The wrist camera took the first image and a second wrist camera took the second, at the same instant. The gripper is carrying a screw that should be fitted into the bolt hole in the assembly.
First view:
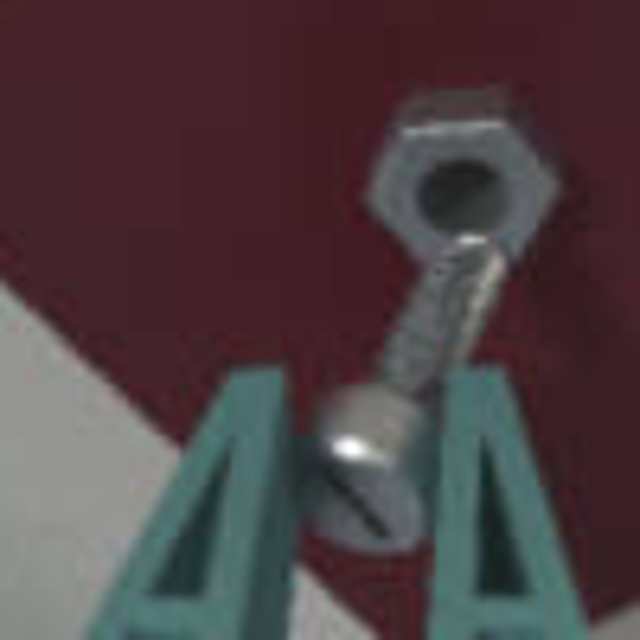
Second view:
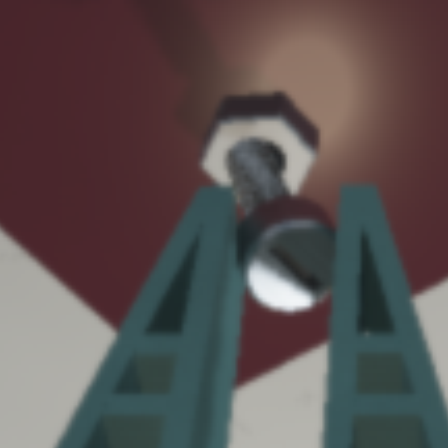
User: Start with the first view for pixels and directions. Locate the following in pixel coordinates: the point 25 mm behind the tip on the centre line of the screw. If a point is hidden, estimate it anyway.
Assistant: (358, 496)

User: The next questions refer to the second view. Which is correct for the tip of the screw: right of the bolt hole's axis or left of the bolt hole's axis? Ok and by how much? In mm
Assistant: Left, 1.2 mm

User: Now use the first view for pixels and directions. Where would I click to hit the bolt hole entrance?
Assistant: (463, 198)

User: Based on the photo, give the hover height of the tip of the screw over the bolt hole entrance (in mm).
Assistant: 3.7 mm

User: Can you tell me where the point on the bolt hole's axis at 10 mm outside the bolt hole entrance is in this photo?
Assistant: (459, 273)

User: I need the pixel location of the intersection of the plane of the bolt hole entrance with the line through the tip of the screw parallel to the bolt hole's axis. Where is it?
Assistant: (472, 233)

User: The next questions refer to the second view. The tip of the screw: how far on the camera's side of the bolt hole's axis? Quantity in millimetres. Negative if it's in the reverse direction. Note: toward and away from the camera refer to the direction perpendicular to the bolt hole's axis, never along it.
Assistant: +3.2

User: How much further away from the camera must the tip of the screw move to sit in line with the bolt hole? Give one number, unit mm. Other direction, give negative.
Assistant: +3.2

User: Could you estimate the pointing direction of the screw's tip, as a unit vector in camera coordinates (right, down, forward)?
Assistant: [-0.30, -0.61, 0.74]

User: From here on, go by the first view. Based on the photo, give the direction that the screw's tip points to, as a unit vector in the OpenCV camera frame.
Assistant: [0.28, -0.78, 0.55]

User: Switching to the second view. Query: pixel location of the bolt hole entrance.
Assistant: (257, 161)

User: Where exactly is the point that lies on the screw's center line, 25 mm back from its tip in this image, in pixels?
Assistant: (294, 265)

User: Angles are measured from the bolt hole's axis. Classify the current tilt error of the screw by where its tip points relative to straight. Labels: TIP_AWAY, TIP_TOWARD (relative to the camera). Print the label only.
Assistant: TIP_AWAY

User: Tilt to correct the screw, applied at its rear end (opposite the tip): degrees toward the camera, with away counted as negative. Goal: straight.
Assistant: -11°

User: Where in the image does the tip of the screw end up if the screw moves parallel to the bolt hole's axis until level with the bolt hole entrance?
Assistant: (250, 140)

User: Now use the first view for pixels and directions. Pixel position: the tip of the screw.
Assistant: (471, 261)

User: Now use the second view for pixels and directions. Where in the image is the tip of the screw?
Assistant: (248, 158)

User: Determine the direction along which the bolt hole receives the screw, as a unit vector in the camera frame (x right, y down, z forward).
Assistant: [-0.01, -0.73, 0.68]

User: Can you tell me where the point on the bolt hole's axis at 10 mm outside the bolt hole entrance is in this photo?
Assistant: (250, 212)

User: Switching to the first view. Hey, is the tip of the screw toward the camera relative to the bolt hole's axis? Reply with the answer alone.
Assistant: No

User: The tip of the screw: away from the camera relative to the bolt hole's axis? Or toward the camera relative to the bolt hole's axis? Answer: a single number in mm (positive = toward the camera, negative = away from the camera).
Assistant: -3.3

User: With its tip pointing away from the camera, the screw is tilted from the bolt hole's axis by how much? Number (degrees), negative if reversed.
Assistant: -9

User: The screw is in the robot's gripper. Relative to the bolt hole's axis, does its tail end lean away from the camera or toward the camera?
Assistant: Away
